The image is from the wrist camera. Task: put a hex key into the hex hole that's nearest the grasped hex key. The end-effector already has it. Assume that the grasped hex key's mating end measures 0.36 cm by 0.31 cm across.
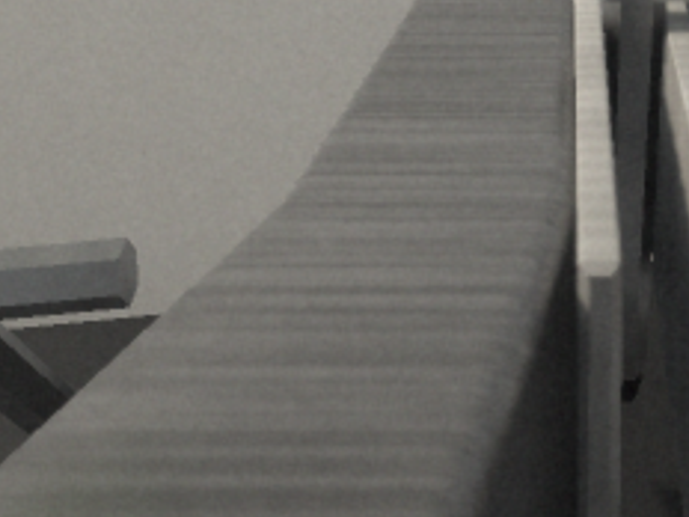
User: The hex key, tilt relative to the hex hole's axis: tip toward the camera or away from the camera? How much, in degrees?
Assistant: toward, 23°
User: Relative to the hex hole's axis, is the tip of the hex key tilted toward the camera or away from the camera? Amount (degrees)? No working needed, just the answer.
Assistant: toward, 23°
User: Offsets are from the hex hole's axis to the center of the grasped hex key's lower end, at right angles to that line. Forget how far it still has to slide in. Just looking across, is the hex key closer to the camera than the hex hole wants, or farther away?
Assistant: closer
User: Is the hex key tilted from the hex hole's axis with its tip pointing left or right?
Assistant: right
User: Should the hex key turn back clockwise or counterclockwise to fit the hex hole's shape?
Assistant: counterclockwise
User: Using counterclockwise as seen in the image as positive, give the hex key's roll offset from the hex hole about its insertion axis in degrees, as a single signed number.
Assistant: -6
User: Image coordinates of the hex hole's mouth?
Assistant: x=616, y=377
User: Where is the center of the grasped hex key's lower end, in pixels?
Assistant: x=619, y=364
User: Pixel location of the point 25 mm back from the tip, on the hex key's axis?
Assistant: x=632, y=63
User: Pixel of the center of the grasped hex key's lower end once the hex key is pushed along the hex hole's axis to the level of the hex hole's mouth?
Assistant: x=616, y=387
